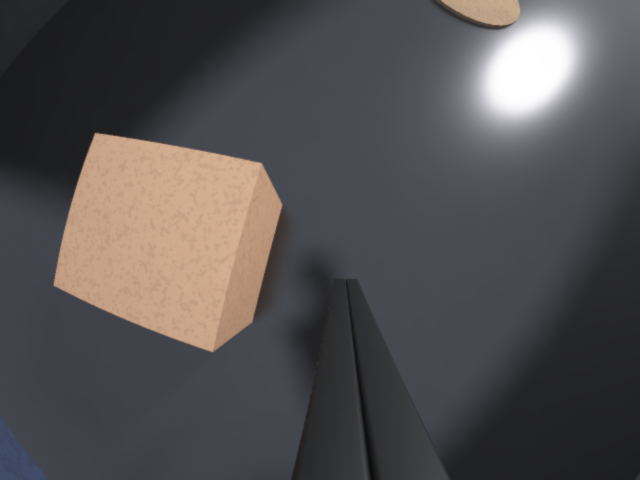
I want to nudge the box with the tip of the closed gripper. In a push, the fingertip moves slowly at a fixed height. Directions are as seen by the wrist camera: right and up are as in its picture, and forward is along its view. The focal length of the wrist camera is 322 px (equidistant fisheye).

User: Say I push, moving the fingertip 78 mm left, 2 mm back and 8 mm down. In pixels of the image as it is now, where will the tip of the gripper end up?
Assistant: (142, 309)

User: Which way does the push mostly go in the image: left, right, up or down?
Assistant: left

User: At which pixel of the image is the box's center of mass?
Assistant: (176, 239)

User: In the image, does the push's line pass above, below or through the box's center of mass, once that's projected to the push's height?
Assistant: Below it

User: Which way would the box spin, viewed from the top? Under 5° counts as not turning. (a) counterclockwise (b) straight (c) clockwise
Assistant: c

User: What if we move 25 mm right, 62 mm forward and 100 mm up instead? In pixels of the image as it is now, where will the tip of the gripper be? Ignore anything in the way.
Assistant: (377, 101)

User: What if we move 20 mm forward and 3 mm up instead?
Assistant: (340, 279)

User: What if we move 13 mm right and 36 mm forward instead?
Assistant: (366, 280)

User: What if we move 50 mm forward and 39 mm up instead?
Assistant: (337, 200)

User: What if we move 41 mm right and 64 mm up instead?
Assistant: (447, 124)

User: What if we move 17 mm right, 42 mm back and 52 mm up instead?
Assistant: (424, 103)

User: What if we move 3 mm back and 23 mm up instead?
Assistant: (345, 228)
